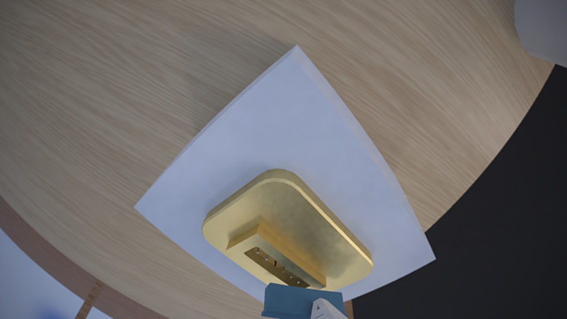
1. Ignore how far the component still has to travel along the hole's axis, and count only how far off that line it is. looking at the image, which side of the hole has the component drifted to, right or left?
right
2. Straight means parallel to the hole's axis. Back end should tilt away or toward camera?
toward
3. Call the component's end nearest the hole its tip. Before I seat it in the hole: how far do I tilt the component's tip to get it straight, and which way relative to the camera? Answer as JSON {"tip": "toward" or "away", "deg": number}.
{"tip": "away", "deg": 6}
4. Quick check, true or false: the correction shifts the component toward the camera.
True
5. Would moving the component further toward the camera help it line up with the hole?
Yes
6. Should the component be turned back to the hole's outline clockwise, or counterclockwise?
clockwise
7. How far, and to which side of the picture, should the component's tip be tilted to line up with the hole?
4° to the right
